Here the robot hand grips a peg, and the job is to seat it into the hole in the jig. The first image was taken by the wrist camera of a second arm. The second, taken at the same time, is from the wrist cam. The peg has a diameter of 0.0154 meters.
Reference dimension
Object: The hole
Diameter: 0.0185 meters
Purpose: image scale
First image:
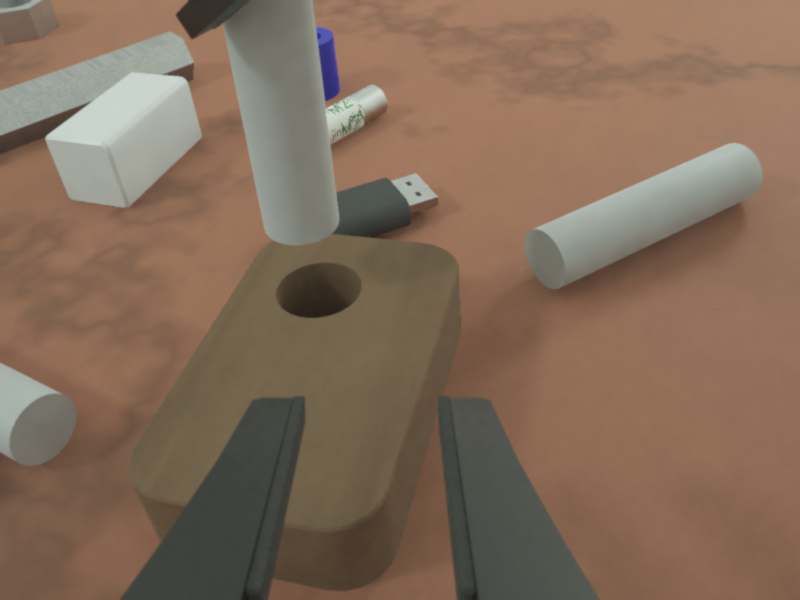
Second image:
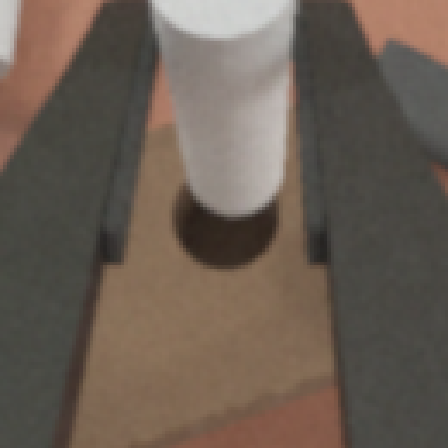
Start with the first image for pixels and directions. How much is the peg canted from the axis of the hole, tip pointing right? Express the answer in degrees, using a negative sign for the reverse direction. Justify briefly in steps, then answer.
Tip at [301, 222]
30 mm back along its center line: [279, 86]
If it were straight, that would be at [276, 85]
The difference has a component of 3.3 px right
At about 5.6 px/mm, that's 3.3 / 5.6 = 0.6 mm
Its top leans asin(0.6 / 30) = 1° that way, so its tip points left
So: -1
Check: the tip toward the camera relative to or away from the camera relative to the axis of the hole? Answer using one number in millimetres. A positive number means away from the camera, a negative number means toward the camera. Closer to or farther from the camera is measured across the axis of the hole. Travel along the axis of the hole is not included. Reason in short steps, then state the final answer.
The first image: tip at [301, 222], hole at [318, 289]
The second image: tip at [234, 165], hole at [226, 213]
Let g be the gap along the axis, d the offset away from the first image's camera, and s the offset to the right in the first image
s ≈ -0.9 mm
In the first image it looks 14.1 mm out along the axis: 0.78 g + 0.63 d = 14.1
In the second image it looks 2.0 mm across the axis (right is positive): 0.79 d + 0.61 s = 2.0
Solving: g = 15.5 mm, d = 3.2 mm
So: 3.2
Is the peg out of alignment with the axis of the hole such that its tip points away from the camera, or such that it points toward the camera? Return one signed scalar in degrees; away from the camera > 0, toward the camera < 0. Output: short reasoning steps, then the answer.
If it were straight, the peg would be seen about 56° from end-on
It's seen about 55° from end-on
Its top leans 56 - 55 = 1° toward the camera, so its tip points away from the camera
So: 1
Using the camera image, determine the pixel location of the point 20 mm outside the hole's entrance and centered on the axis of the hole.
[304, 211]
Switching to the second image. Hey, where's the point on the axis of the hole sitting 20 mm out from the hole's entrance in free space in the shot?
[222, 174]
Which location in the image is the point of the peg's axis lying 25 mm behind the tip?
[230, 109]
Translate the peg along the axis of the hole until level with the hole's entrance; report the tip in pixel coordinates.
[236, 195]
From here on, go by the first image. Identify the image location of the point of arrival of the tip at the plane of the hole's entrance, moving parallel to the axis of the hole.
[312, 280]
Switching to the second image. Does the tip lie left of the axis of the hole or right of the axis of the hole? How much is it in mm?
2.0 mm right
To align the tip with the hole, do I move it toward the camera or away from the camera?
Toward
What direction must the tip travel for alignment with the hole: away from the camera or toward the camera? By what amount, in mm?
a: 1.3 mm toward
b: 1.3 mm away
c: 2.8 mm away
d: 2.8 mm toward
d
